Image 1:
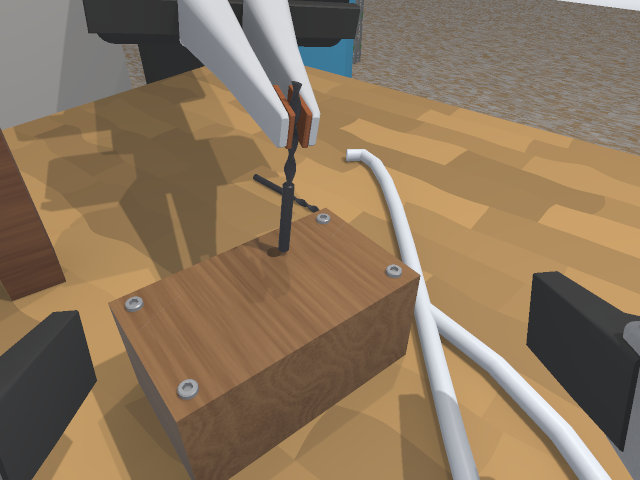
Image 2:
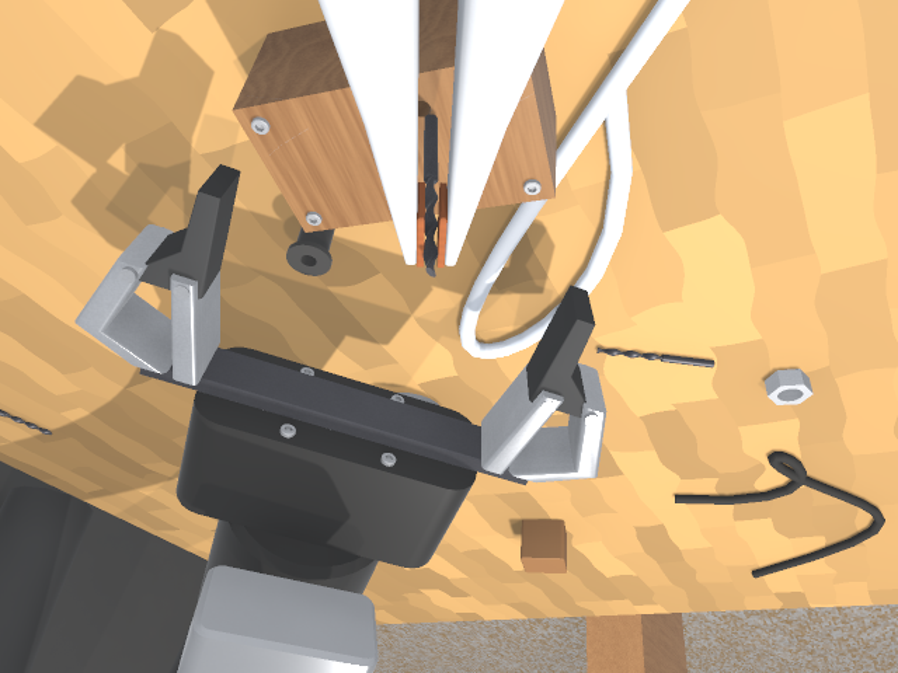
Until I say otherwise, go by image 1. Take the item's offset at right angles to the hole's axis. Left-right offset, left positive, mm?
-2.9 mm
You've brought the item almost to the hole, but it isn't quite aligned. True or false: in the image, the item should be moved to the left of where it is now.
True
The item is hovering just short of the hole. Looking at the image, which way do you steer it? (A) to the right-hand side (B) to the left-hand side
B
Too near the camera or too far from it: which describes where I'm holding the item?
Too near the camera.
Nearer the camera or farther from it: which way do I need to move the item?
Farther from it.
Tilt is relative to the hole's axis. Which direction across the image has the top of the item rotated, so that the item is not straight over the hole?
Right
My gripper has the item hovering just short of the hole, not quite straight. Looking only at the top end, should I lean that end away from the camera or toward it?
Toward the camera.
